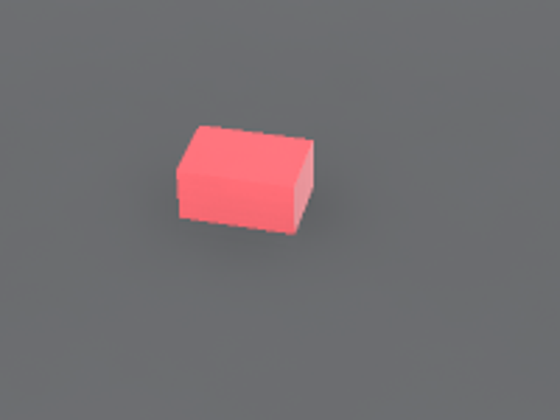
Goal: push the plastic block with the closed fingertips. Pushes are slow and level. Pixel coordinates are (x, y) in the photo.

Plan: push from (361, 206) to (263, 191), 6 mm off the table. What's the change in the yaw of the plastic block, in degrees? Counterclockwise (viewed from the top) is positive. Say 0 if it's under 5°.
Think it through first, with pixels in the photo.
In the photo, it goes mostly left.
The center of mass is at (246, 179). Projected to the push's height, it's at (246, 189).
The push's line passes through the center of mass.
Pushing left, through the center of mass, slides it with almost no turn.
Answer: 0
